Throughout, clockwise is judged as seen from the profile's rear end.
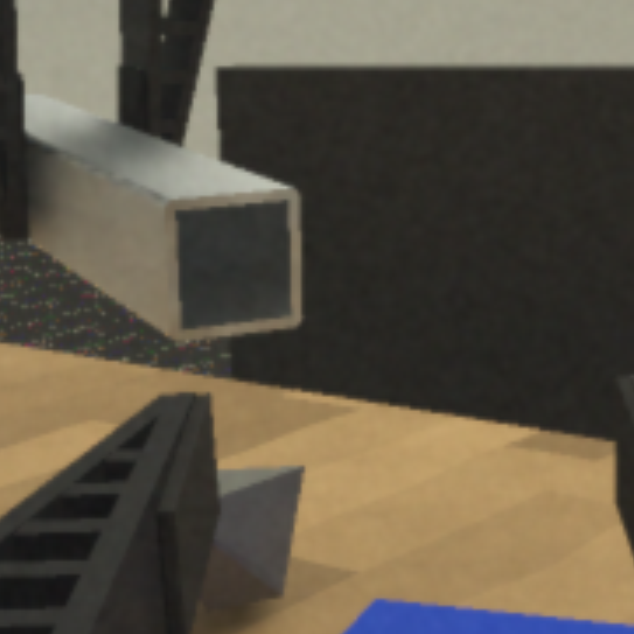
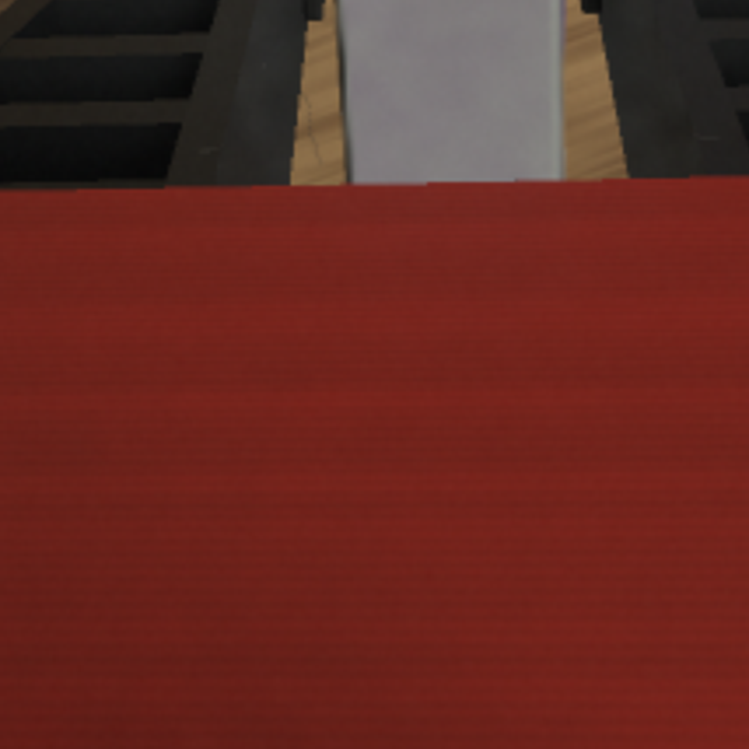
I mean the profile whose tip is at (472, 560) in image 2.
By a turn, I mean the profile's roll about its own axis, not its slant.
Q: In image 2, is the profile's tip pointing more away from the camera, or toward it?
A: Away

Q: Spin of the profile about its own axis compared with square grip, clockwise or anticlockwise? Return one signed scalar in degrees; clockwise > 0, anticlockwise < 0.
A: 2

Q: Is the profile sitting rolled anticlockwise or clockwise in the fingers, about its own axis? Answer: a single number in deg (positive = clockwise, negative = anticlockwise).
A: 2
